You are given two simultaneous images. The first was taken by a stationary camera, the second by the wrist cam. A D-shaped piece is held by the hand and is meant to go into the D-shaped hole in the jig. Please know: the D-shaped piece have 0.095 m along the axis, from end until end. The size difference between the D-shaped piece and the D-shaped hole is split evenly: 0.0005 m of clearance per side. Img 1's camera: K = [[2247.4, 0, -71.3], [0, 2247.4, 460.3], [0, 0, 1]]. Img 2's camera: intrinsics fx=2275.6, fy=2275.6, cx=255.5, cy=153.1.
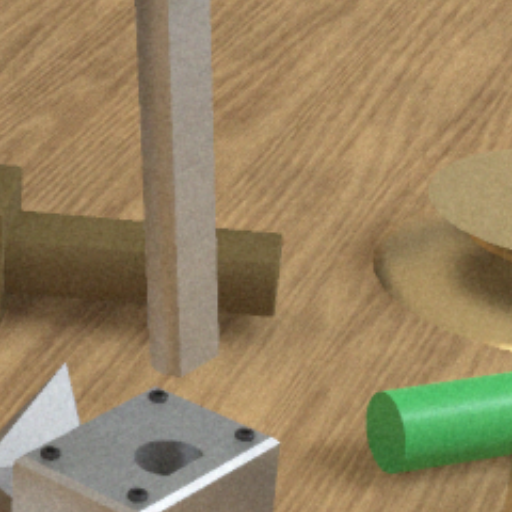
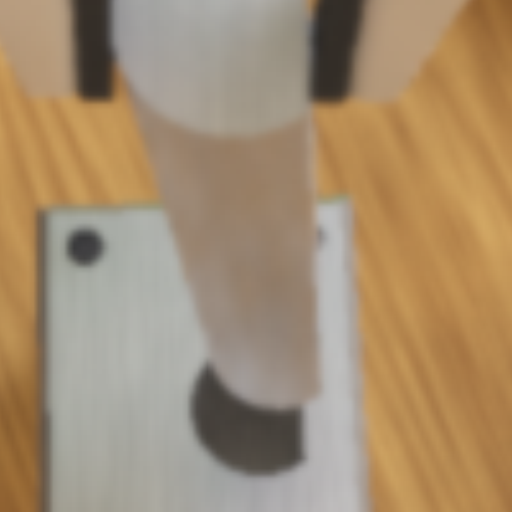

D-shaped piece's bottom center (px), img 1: (185, 360)
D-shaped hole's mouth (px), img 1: (169, 457)
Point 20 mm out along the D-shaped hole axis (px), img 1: (175, 374)
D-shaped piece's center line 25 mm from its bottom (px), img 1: (181, 251)
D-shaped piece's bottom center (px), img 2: (279, 335)
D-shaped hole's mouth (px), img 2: (260, 406)
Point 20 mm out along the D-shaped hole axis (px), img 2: (264, 356)
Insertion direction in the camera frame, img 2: [-0.02, 0.35, 0.94]
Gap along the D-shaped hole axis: 23.5 mm
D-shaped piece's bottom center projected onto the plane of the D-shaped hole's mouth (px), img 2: (273, 395)
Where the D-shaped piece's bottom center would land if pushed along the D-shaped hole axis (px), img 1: (177, 458)
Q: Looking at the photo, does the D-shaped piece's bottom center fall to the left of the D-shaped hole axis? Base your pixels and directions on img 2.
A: No
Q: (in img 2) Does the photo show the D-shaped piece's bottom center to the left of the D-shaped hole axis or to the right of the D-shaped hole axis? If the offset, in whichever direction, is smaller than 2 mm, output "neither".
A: neither
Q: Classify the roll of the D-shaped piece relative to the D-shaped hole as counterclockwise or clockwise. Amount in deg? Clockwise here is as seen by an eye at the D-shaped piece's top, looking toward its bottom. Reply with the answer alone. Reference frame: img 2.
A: 2 deg clockwise
